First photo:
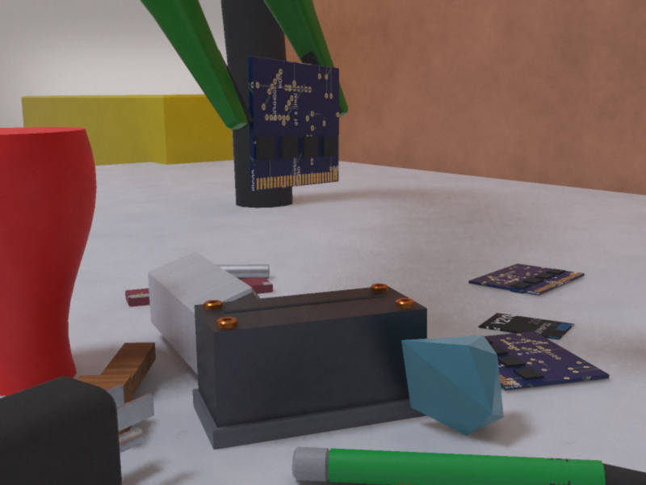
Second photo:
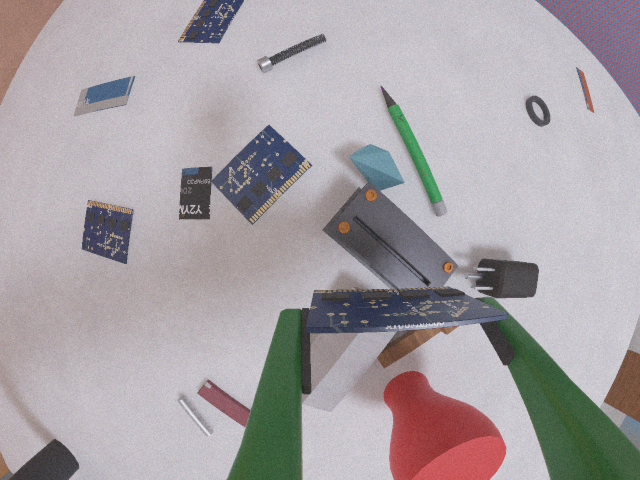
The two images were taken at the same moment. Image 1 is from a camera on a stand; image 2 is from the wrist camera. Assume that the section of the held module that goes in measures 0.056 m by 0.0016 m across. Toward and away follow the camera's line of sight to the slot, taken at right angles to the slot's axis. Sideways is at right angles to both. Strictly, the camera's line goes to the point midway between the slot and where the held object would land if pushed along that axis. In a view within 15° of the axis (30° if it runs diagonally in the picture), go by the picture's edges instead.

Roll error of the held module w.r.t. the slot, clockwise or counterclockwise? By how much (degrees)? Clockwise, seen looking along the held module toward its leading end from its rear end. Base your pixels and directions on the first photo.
40.6° counterclockwise
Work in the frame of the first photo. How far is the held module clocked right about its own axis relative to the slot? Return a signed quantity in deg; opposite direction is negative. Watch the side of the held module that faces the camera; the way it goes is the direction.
40.6
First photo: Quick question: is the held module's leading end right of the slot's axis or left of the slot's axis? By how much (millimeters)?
2.6 mm left
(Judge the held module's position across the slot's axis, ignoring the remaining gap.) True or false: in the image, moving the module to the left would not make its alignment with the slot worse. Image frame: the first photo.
False
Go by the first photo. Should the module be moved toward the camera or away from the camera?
toward the camera
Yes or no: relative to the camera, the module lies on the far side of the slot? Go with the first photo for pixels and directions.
Yes
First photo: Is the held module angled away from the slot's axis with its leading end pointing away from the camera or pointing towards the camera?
Towards
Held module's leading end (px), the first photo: (298, 185)
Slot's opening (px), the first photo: (307, 303)
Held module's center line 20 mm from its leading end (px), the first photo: (298, 129)
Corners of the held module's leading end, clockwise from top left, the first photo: (251, 190), (334, 181), (337, 181), (255, 190)
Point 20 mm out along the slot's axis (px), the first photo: (306, 246)
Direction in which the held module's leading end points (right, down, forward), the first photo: [0.00, 0.99, 0.14]
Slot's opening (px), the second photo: (394, 252)
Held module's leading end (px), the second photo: (384, 290)
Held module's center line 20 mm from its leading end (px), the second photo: (397, 303)
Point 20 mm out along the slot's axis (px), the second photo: (406, 254)
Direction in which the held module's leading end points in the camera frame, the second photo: [0.02, -0.03, 1.00]
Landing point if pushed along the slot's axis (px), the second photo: (366, 276)
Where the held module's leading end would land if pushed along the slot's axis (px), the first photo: (300, 289)
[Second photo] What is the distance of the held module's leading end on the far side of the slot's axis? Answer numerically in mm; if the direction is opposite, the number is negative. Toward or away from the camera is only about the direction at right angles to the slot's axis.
-9.1
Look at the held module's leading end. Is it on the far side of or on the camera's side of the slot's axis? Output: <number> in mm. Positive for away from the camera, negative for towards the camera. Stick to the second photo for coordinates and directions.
-9.1
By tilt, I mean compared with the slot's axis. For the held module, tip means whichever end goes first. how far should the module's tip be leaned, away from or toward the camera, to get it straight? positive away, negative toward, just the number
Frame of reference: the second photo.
-2.4°
